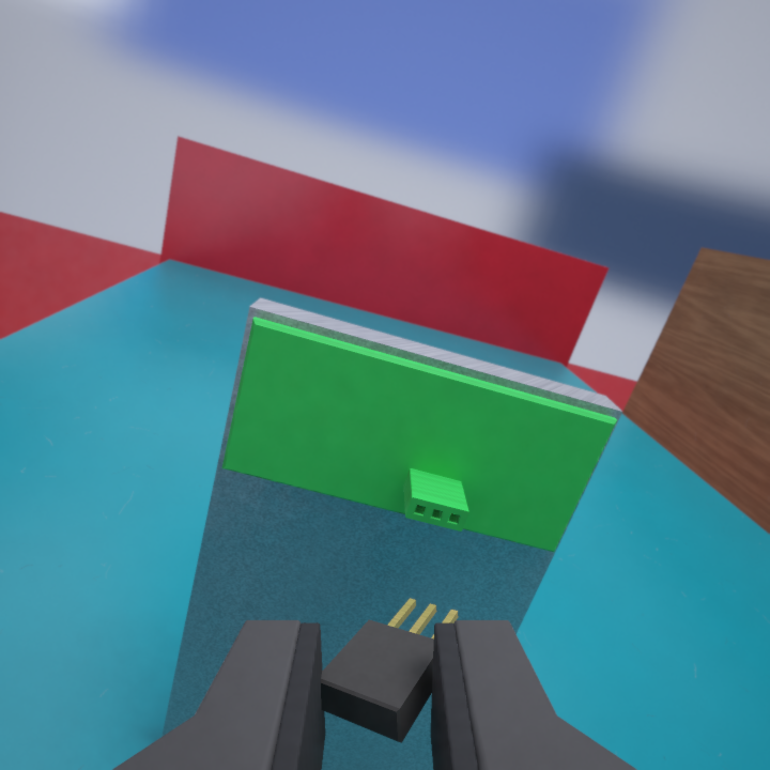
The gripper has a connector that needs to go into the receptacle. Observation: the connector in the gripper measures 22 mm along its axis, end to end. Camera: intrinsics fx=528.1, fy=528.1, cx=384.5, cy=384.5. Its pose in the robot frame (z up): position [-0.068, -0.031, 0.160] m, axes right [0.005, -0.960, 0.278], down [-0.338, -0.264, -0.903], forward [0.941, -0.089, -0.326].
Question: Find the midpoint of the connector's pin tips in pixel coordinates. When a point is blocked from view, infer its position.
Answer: (433, 607)

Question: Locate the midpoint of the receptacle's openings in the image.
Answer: (437, 514)

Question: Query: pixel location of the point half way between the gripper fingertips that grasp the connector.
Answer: (377, 678)

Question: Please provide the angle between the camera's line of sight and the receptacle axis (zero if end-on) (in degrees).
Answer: 34 deg

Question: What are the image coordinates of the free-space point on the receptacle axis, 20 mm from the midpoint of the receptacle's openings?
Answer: (448, 585)

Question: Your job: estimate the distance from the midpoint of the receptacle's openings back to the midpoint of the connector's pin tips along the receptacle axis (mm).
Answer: 23.6 mm

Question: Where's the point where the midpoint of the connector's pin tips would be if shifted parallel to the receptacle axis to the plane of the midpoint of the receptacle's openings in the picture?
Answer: (423, 519)

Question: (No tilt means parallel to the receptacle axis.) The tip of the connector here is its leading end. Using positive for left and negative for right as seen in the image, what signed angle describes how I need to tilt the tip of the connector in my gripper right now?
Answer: 27°

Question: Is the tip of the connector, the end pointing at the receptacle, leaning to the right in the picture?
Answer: Yes

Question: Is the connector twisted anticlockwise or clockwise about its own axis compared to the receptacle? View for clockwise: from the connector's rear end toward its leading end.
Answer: Anticlockwise

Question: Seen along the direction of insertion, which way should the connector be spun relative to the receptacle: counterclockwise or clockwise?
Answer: It should be spun clockwise.

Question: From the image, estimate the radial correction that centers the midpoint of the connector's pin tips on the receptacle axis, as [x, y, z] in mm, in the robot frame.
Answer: [0.0, -2.2, 1.8]

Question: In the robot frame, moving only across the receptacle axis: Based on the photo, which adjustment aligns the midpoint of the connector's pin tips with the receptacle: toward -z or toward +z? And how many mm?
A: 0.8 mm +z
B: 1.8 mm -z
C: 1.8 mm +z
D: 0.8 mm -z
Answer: C

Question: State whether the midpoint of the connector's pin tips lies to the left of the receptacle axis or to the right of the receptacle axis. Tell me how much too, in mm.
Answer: Left, 2.8 mm

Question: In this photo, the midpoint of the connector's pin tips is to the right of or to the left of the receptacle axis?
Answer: Left

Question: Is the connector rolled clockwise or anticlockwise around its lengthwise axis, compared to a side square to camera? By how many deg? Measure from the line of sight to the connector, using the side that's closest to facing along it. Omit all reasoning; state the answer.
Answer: Anticlockwise, 33 deg

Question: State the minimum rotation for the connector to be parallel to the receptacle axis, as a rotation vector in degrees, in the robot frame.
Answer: [0, 1, 30]

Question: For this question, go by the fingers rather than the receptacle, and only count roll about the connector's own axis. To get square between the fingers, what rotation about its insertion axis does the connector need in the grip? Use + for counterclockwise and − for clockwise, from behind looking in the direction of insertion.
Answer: -4°

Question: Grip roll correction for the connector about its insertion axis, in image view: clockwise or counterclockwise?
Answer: clockwise

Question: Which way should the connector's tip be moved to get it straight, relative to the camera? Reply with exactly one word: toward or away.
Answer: toward

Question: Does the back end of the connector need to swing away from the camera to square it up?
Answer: Yes
